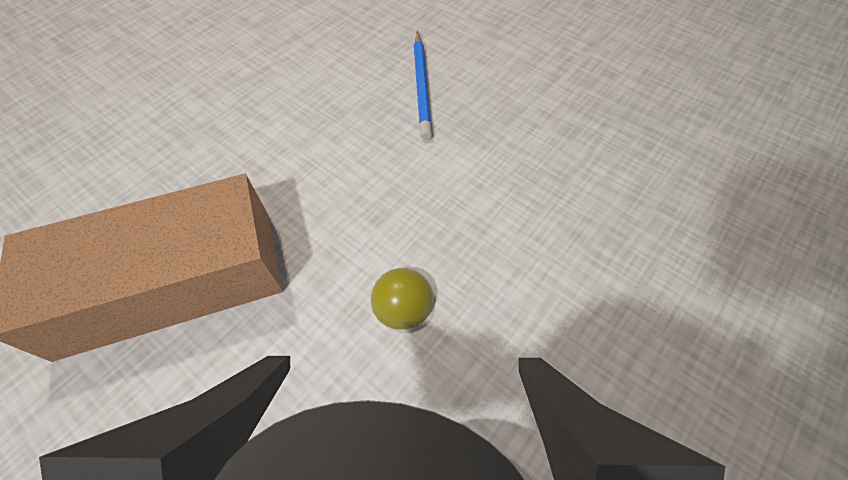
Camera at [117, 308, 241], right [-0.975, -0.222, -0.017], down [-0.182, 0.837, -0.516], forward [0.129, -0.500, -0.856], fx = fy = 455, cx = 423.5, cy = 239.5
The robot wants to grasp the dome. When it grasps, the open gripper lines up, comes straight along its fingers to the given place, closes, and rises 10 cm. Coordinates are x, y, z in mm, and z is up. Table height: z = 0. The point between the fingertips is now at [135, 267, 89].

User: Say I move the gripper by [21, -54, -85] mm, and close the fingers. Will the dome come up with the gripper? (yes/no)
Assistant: yes

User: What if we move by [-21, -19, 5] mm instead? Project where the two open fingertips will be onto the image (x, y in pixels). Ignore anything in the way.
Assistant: [364, 315] and [589, 317]

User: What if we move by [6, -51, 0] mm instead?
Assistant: [324, 232] and [519, 233]

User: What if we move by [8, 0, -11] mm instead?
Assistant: [278, 365] and [492, 367]

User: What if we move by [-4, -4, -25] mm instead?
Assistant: [320, 371] and [518, 373]

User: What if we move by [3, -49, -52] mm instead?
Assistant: [349, 292] and [506, 293]

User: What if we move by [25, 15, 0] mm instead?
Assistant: [201, 389] and [435, 392]
